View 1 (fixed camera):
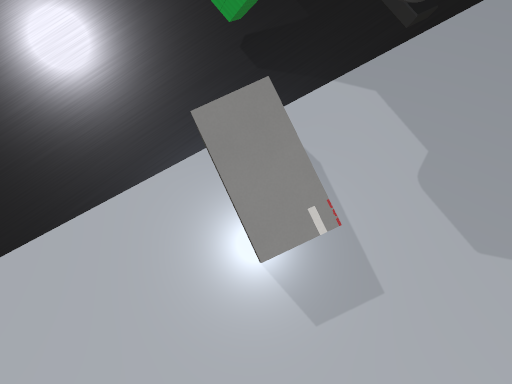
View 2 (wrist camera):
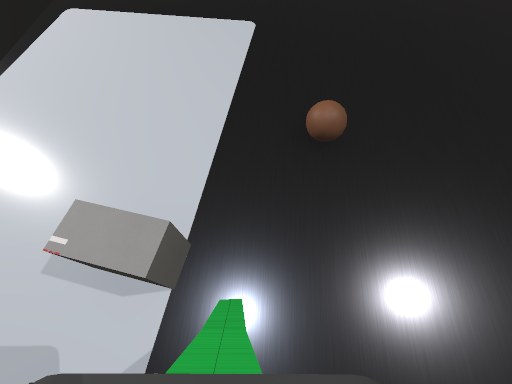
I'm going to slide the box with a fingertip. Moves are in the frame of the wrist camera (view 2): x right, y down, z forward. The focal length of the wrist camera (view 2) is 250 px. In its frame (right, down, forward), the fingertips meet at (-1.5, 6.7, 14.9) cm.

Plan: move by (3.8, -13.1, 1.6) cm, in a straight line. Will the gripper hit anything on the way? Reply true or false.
false

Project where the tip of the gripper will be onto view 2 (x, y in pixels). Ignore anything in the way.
(291, 95)

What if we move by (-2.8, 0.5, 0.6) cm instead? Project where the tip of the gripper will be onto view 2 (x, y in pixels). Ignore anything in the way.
(187, 309)
